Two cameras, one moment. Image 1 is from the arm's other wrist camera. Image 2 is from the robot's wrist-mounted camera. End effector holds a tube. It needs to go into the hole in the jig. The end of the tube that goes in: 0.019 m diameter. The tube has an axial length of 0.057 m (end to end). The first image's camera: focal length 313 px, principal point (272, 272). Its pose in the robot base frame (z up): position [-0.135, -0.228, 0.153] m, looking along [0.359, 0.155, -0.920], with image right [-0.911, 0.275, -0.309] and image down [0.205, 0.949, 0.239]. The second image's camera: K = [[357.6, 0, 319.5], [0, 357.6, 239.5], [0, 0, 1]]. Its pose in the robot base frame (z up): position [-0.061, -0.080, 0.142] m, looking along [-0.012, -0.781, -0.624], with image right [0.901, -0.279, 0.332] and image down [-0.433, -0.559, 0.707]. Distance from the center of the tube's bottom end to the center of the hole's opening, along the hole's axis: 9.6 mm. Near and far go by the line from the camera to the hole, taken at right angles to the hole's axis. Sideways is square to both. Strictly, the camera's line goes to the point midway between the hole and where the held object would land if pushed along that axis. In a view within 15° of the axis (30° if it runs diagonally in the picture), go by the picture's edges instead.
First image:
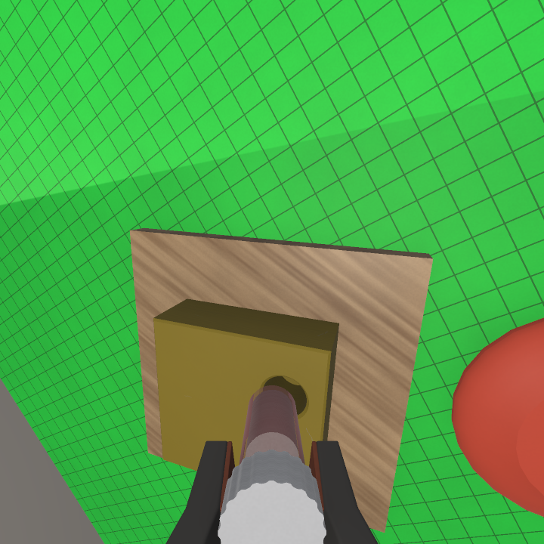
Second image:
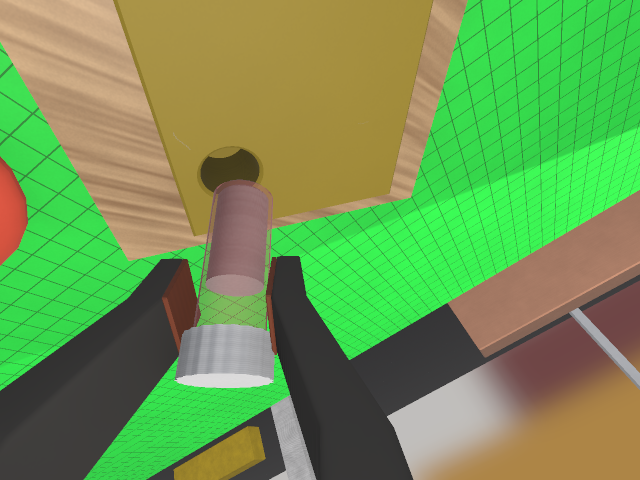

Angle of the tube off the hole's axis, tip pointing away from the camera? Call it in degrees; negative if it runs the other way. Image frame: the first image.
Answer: 18
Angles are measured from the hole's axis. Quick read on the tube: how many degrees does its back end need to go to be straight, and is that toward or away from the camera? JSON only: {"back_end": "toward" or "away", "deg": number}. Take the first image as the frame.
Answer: {"back_end": "away", "deg": 18}
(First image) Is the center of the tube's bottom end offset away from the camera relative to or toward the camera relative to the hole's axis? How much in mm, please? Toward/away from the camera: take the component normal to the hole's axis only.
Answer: toward, 1 mm
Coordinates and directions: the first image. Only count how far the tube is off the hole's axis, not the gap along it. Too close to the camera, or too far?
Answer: Too close.
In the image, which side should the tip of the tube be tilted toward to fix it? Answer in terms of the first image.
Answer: Right
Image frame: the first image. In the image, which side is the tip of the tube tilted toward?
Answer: Left
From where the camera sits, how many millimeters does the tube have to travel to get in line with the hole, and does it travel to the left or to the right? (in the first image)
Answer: 3 mm, to the right
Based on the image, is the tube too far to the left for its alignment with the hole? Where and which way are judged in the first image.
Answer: Yes
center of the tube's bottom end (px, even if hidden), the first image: (272, 407)
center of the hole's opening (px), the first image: (283, 398)
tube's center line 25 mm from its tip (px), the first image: (272, 445)
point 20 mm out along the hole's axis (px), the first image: (268, 431)
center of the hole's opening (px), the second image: (231, 175)
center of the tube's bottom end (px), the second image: (244, 196)
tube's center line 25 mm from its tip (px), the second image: (237, 265)
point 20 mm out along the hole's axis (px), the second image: (243, 214)
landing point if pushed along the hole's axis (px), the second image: (238, 178)
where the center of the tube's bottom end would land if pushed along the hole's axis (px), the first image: (278, 393)
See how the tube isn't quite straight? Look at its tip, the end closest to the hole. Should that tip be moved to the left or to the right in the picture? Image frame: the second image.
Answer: Left
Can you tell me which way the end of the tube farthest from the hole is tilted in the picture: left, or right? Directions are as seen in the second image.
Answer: Left
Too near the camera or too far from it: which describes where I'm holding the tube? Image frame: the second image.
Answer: Too far from it.
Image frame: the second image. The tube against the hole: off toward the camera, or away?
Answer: away
